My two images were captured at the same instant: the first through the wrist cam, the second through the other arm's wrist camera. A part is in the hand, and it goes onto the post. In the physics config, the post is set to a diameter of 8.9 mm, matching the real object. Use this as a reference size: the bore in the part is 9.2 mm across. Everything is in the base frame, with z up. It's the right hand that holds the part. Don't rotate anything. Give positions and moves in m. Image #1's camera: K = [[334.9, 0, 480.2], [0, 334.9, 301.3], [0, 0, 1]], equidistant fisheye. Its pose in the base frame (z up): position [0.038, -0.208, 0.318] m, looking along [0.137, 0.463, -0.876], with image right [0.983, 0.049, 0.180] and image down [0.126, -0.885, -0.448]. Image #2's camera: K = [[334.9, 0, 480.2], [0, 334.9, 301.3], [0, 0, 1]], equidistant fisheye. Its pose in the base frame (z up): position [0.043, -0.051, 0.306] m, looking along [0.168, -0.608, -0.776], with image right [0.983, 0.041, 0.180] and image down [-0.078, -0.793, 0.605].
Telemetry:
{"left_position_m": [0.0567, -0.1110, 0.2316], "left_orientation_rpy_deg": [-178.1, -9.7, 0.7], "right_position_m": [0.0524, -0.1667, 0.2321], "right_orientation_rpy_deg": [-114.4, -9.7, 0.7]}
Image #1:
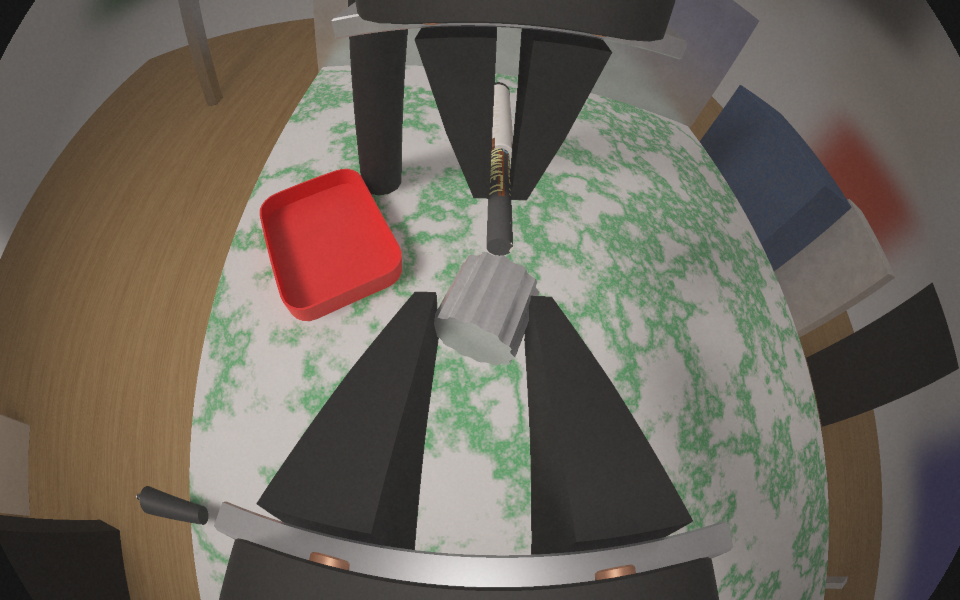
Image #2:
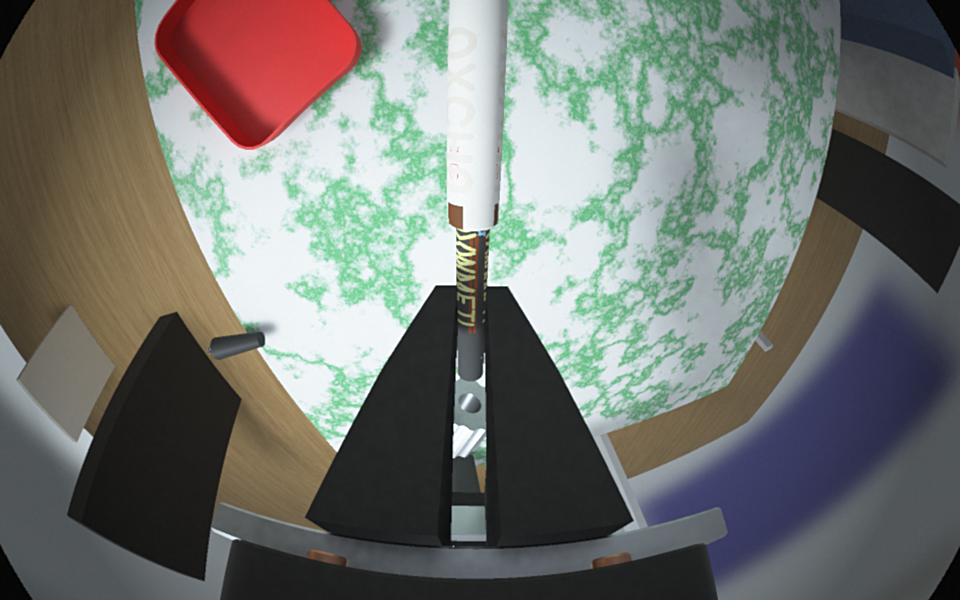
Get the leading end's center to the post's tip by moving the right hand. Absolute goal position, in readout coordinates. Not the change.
[0.0528, -0.1518, 0.2293]
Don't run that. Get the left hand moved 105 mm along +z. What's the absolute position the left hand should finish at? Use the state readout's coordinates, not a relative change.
[0.0567, -0.1110, 0.3366]
